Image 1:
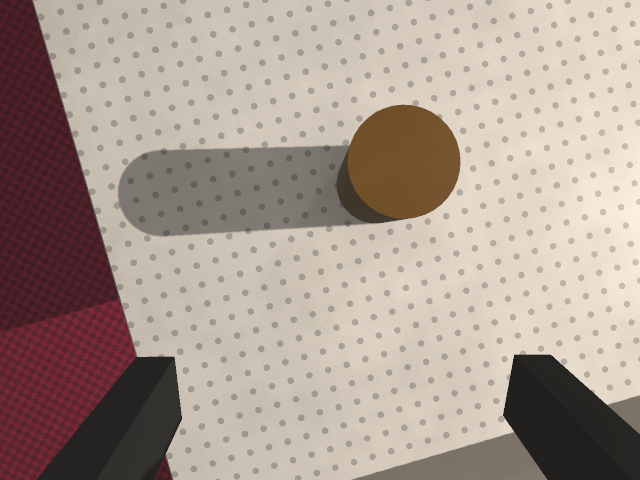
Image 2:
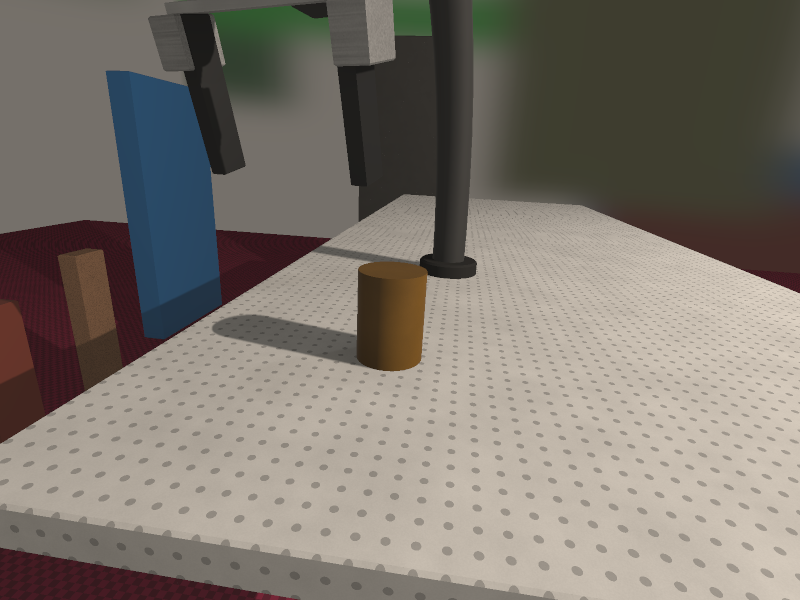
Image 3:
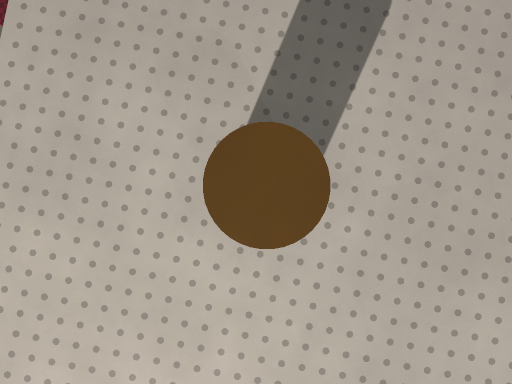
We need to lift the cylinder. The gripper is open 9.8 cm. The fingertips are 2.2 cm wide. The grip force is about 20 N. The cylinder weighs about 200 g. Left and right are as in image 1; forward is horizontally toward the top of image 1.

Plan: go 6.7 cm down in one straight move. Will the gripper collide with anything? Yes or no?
No
